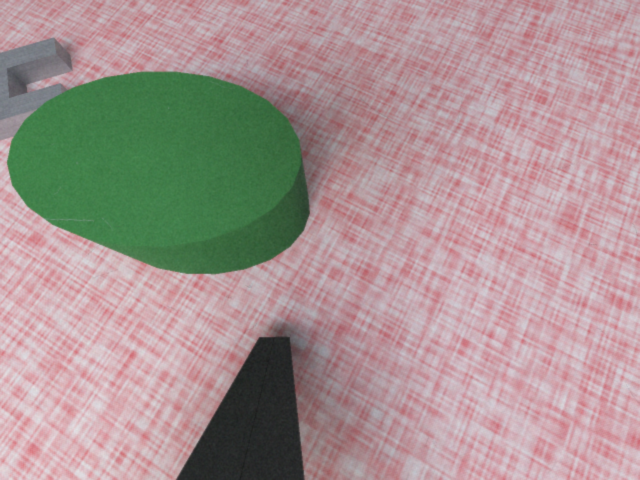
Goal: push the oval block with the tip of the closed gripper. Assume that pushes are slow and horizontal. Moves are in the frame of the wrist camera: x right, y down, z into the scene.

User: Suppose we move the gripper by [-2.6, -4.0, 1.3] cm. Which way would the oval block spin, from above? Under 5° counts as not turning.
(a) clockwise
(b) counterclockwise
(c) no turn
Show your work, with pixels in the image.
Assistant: The push goes from [276, 347] to [218, 241].
In the image, it goes mostly up.
The center of mass is at [180, 181]. Projected to the push's height, it's at [197, 198].
The push's line passes through the center of mass.
Pushing up, through the center of mass, slides it with almost no turn.
Answer: c
